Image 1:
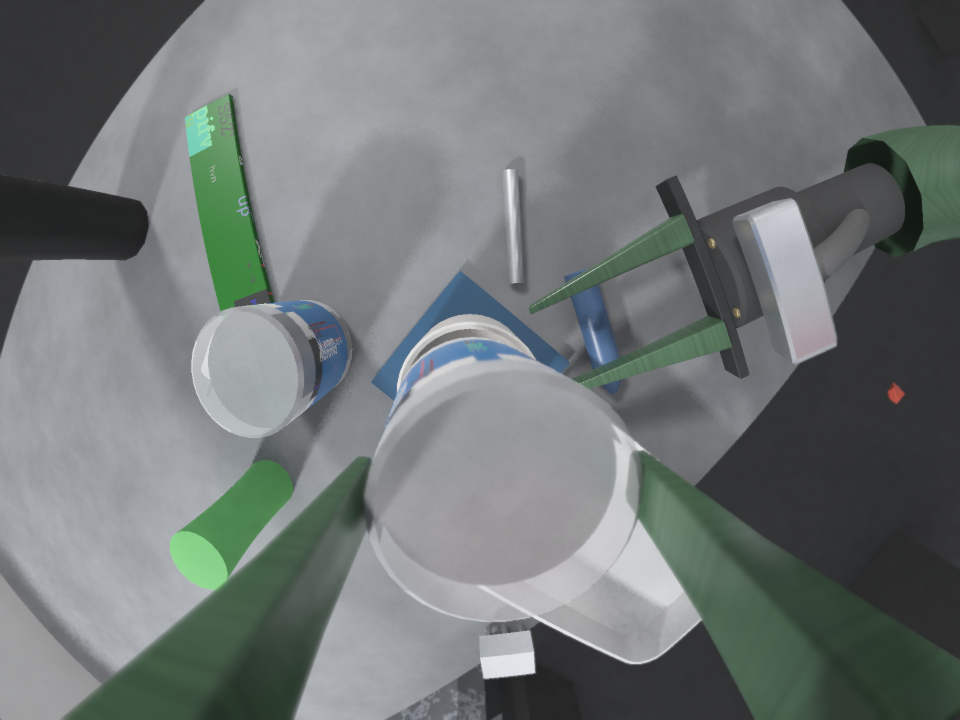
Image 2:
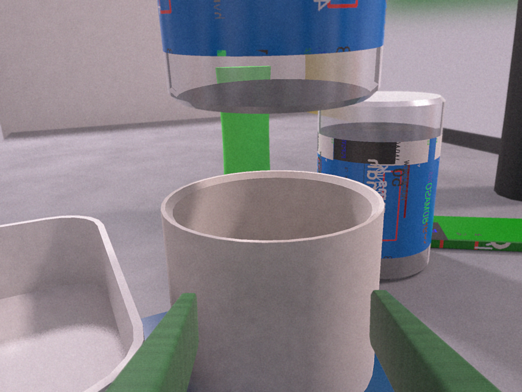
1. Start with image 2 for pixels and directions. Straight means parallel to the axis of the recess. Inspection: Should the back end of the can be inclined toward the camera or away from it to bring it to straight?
The back end should be inclined 5° away from the camera.
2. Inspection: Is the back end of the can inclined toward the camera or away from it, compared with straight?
The back end is inclined 5° toward the camera.
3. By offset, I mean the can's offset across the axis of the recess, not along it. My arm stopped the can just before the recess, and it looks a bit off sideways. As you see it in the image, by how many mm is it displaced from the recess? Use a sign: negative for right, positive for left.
-1 mm
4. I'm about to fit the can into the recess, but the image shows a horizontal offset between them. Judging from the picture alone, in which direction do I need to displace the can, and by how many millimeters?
Left, 1 mm.
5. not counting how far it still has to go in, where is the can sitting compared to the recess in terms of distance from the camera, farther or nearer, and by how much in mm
nearer, 1 mm
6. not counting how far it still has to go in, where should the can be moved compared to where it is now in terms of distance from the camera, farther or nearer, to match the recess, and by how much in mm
farther, 1 mm
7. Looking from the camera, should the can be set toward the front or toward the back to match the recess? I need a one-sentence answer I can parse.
It should be set toward the back.
